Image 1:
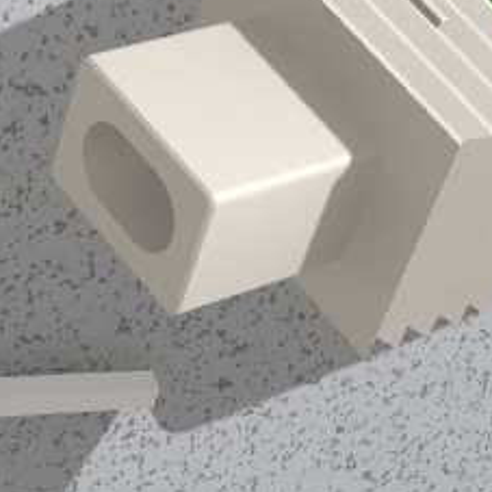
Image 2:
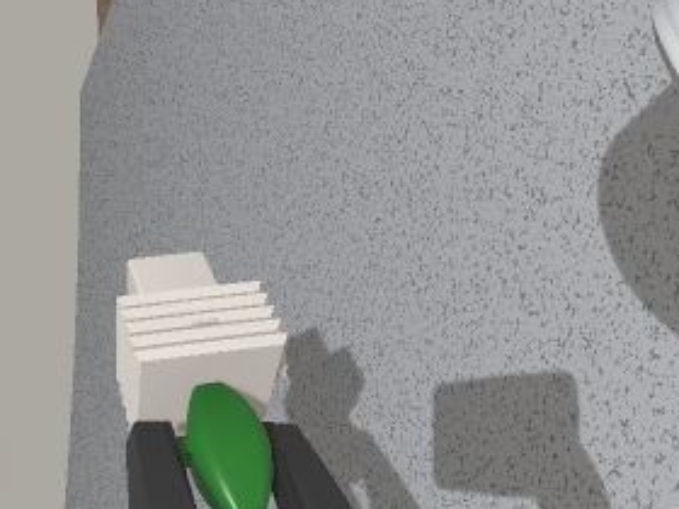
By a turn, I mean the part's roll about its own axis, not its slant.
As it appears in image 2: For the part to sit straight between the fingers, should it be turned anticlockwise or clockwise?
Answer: clockwise

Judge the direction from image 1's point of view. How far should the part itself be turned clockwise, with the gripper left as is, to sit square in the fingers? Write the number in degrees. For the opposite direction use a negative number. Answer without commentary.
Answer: -13

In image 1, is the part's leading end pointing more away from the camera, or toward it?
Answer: toward
